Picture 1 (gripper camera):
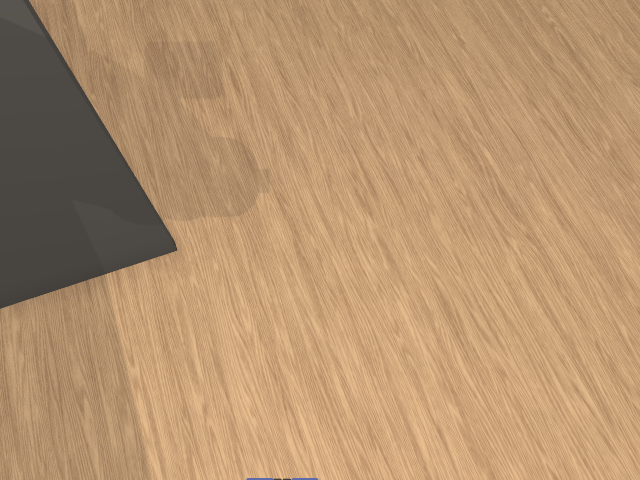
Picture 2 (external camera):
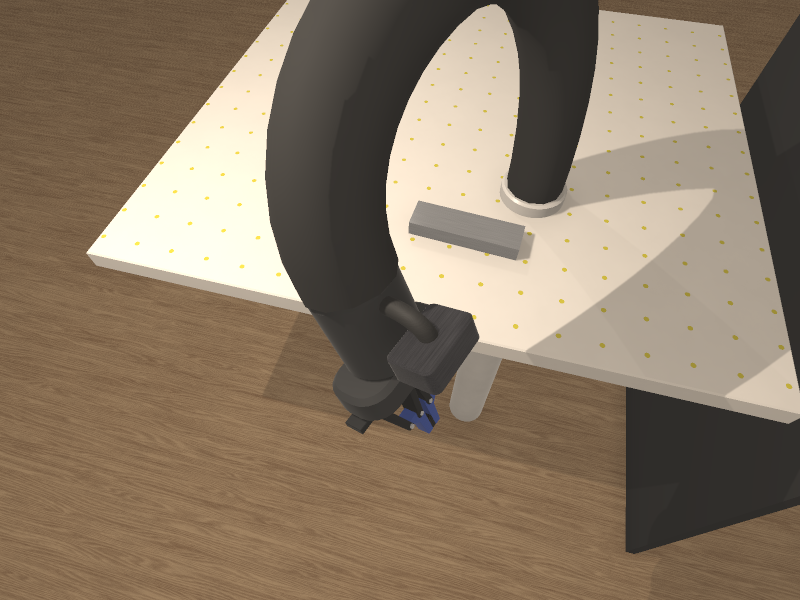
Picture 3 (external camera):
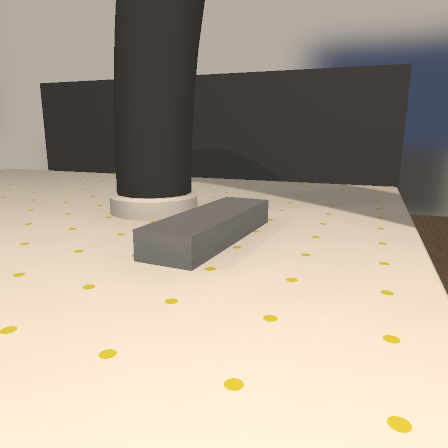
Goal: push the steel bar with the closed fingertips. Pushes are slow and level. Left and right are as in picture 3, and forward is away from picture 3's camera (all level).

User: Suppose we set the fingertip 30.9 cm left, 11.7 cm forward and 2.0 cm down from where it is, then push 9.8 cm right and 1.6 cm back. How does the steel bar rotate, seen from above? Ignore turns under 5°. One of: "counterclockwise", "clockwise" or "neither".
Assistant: clockwise
